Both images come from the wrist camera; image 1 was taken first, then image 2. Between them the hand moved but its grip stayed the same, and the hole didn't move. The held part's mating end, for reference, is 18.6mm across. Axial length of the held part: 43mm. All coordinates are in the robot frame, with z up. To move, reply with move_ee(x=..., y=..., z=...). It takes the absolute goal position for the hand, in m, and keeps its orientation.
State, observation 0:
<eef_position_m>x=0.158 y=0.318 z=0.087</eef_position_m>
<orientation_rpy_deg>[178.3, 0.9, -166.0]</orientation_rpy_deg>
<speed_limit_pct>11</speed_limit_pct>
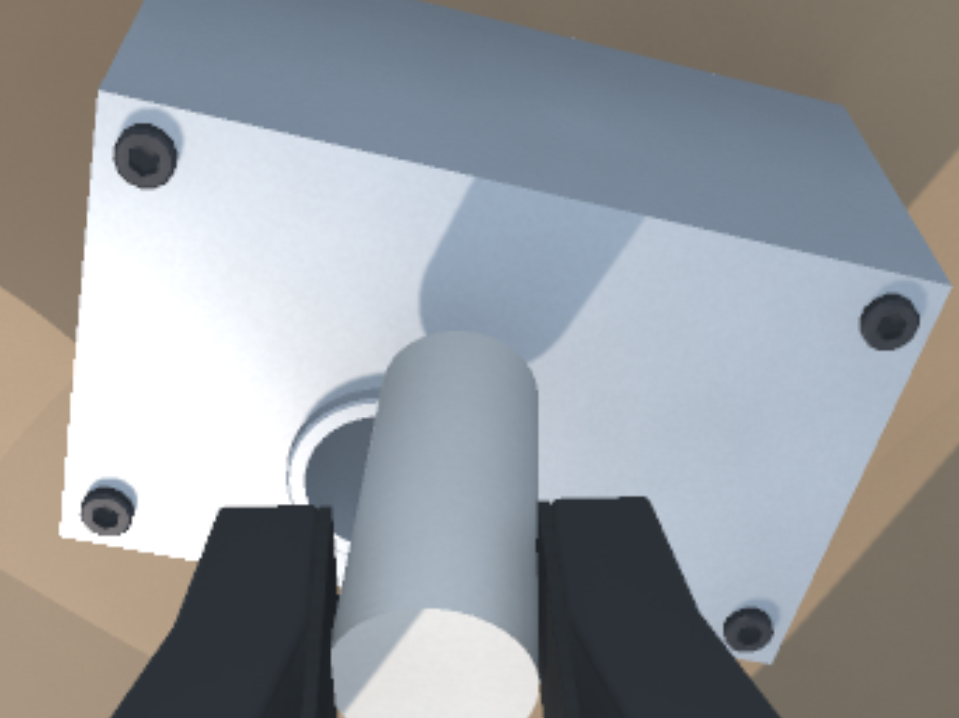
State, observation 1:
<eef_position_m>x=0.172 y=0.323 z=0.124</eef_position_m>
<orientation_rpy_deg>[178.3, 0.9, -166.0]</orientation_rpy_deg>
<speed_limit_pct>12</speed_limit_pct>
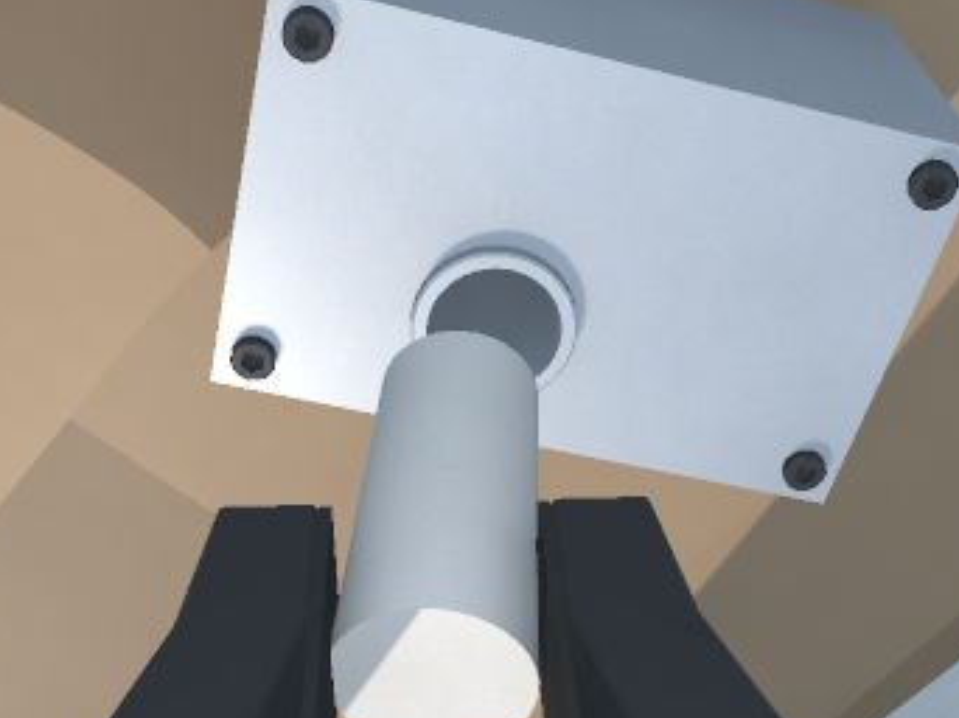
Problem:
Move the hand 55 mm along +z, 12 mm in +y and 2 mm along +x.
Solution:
move_ee(x=0.174, y=0.335, z=0.179)

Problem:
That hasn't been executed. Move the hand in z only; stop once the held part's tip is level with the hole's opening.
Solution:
move_ee(x=0.172, y=0.323, z=0.081)
